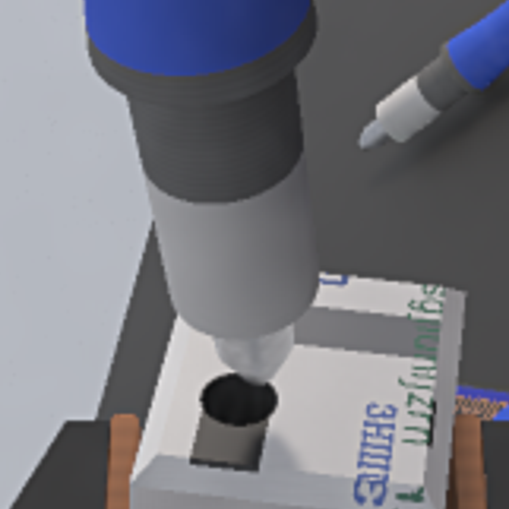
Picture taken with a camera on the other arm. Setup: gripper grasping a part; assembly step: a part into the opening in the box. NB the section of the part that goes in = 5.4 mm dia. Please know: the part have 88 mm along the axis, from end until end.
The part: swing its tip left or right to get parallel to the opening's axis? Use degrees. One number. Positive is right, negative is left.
-7
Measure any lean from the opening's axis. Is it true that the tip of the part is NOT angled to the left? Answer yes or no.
yes
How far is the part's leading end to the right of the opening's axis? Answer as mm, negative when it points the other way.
1.4
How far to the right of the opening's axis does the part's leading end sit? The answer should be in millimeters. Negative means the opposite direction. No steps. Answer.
1.4
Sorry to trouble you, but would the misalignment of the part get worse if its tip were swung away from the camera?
Yes
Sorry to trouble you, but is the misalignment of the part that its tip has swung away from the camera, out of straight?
Yes
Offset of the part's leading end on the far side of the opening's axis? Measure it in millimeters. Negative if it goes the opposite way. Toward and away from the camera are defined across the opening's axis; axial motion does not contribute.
-0.3
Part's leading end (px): (259, 371)
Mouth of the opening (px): (239, 398)
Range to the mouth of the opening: 11.7 cm
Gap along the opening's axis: 2.9 mm
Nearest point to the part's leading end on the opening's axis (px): (239, 368)
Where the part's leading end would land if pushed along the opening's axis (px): (258, 401)
